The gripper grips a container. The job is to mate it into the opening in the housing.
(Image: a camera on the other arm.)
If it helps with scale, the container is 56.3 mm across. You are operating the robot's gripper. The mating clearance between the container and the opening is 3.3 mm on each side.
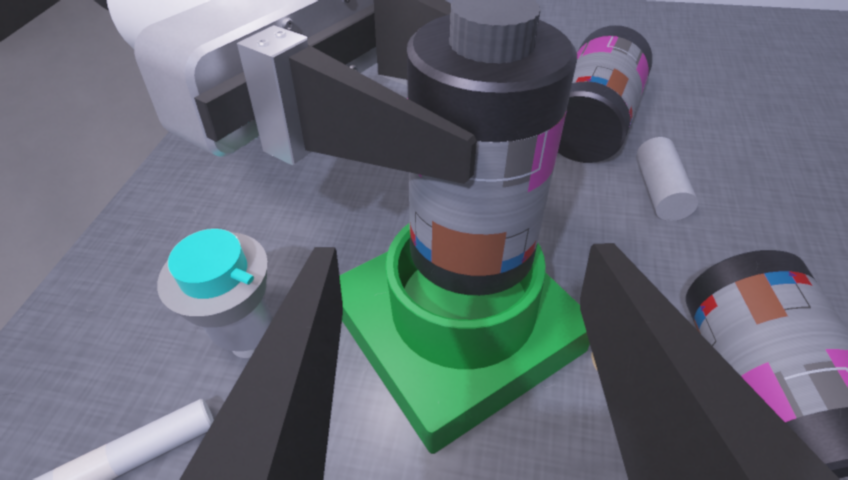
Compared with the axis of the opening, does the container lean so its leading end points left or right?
left
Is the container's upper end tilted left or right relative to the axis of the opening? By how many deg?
right, 2°
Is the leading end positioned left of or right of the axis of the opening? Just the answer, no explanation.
right
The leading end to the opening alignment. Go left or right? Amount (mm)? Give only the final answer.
left, 3.0 mm
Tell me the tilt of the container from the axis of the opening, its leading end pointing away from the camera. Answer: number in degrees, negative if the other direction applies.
-3
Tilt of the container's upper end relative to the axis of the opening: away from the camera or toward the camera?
away
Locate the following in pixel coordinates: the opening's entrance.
[464, 260]
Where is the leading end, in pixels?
[471, 250]
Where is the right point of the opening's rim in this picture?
[533, 263]
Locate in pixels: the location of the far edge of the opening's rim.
[466, 212]
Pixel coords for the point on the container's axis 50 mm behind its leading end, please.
[480, 162]
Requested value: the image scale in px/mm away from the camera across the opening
1.7
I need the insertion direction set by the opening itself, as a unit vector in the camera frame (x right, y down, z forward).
[0.04, 0.67, 0.74]
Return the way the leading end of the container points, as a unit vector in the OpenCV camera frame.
[-0.01, 0.71, 0.71]
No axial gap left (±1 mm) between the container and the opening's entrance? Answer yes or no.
no
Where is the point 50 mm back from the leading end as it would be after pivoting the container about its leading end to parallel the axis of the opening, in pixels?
[475, 166]
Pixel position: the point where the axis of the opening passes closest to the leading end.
[465, 252]
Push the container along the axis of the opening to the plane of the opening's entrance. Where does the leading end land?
[471, 258]
